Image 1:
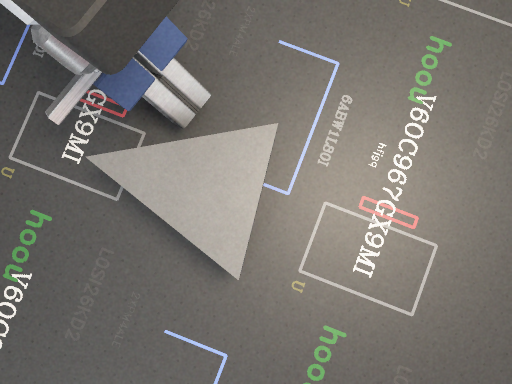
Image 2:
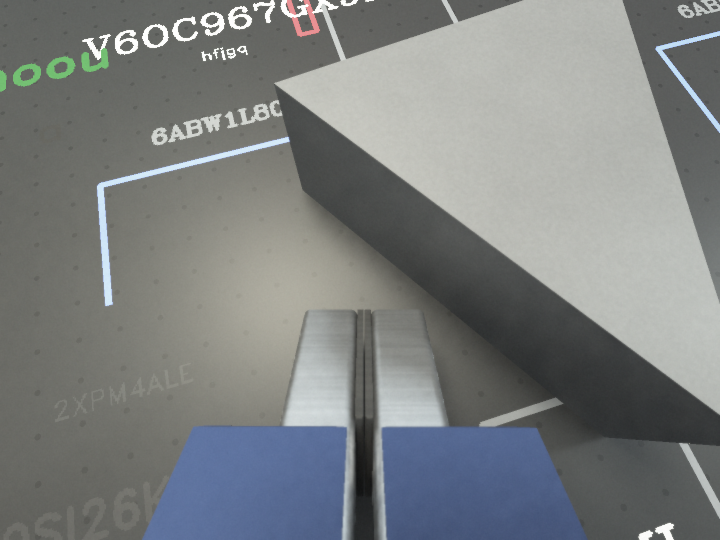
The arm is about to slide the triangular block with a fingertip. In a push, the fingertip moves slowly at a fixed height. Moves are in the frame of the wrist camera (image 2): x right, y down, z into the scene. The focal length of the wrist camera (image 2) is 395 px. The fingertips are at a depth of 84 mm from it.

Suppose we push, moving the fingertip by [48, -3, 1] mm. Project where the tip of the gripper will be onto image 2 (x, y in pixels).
[587, 329]

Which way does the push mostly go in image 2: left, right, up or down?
right

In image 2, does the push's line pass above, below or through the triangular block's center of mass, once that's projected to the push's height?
Below it

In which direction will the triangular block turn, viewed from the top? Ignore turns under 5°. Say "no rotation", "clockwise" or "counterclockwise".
counterclockwise
